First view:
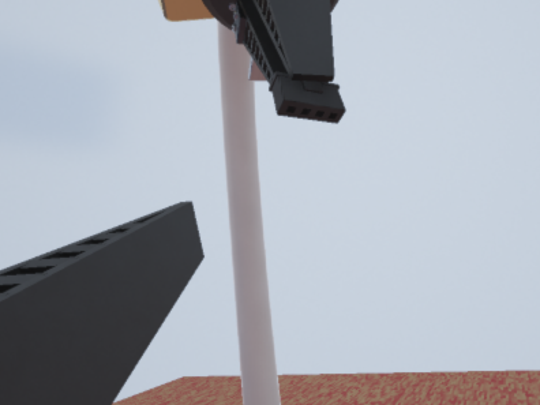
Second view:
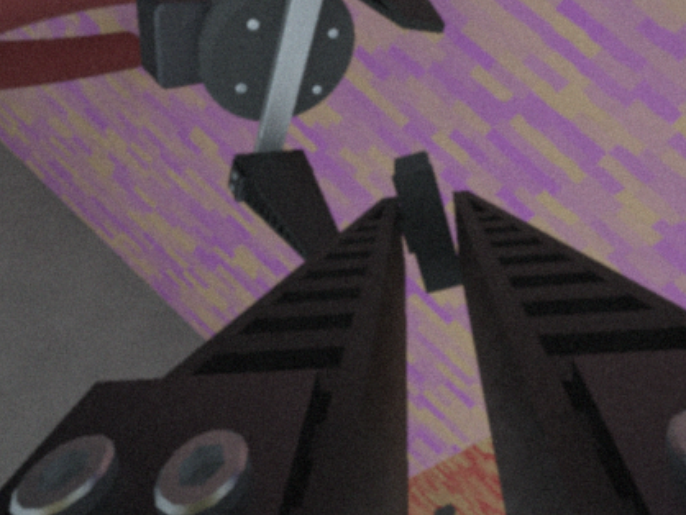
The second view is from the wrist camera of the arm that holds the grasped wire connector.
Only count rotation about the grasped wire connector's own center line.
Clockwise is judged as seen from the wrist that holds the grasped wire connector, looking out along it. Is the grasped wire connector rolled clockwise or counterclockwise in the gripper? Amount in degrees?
counterclockwise, 10 degrees
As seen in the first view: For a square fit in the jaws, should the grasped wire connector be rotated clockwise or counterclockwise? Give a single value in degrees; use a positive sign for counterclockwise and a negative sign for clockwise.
+10
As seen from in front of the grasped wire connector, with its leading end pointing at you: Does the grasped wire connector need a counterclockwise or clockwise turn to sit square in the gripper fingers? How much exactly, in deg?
counterclockwise, 10 degrees
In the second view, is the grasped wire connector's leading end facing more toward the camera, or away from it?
away
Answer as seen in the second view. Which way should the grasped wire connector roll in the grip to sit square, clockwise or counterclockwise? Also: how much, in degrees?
clockwise, 10 degrees
